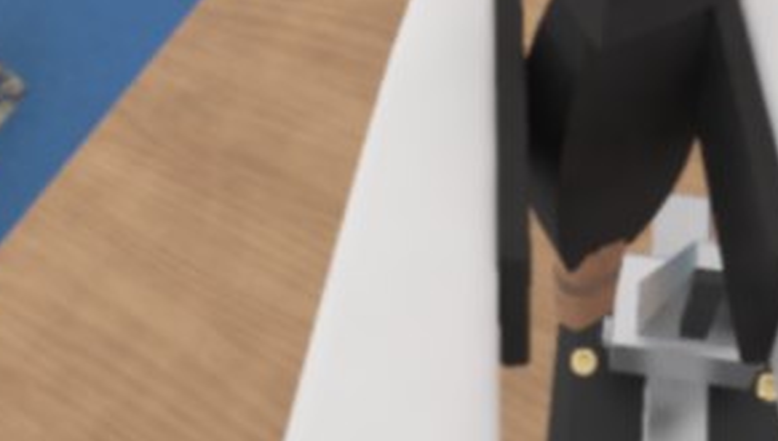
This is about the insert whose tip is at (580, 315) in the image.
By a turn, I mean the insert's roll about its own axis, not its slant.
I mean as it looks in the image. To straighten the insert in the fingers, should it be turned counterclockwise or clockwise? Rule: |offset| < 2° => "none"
Clockwise
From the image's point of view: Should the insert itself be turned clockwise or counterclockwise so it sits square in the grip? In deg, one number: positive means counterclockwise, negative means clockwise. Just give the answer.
-27
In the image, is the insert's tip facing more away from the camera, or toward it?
Away
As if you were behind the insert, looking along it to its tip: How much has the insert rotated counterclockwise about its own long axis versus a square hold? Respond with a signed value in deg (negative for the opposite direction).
27
